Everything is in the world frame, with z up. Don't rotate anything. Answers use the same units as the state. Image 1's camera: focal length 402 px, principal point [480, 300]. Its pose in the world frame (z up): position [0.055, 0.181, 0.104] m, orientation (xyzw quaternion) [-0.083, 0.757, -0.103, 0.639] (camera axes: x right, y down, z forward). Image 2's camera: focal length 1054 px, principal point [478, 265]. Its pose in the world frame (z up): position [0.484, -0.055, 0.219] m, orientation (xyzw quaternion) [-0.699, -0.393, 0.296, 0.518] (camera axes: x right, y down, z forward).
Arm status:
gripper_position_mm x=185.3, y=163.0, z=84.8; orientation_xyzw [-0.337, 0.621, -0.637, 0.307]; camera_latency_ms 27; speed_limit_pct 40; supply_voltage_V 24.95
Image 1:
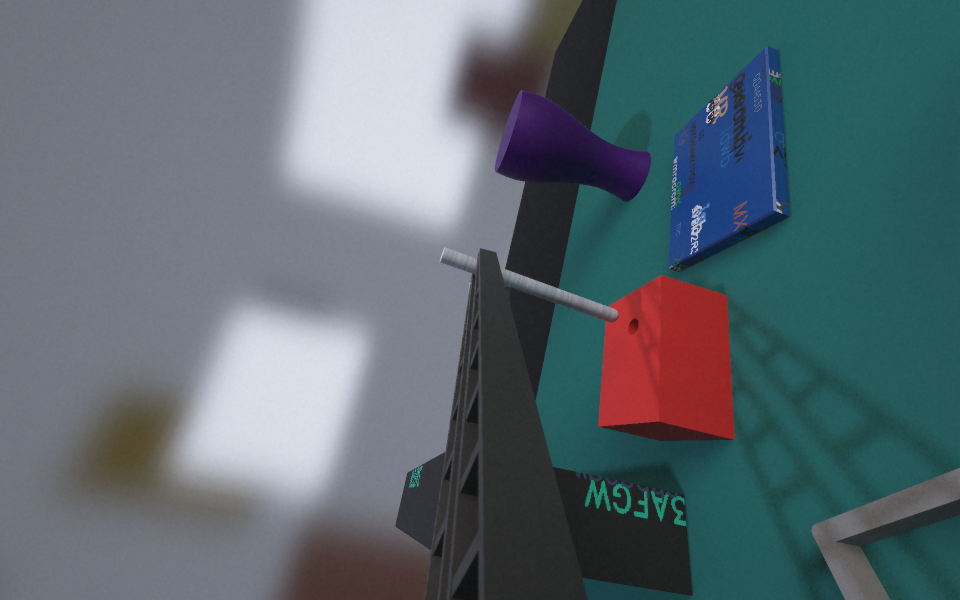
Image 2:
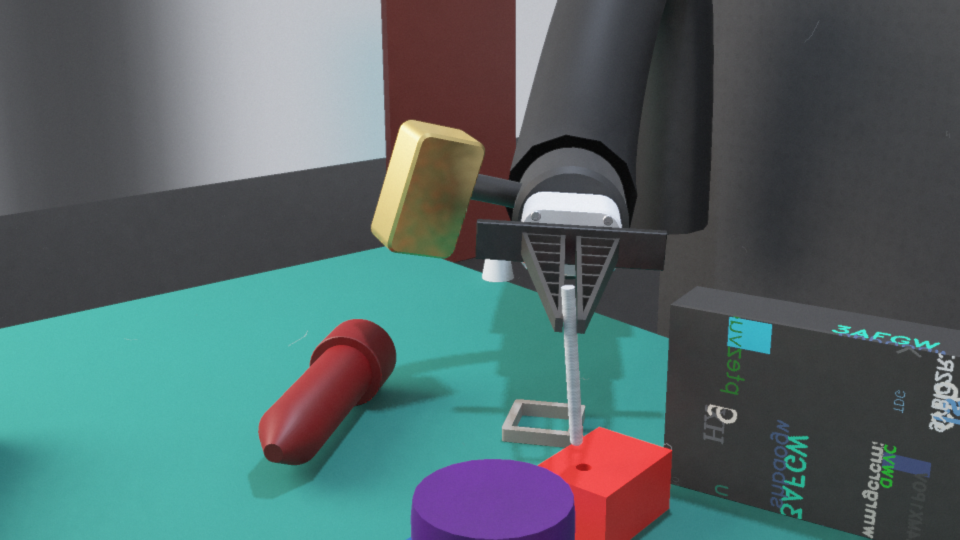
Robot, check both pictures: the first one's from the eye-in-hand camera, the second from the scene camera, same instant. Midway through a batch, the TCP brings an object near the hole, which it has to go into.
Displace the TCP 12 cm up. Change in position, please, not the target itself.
x=0.0, y=0.0, z=120.0
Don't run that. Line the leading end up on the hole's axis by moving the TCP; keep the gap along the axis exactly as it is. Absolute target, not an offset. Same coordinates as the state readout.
x=188.3, y=164.3, z=84.8
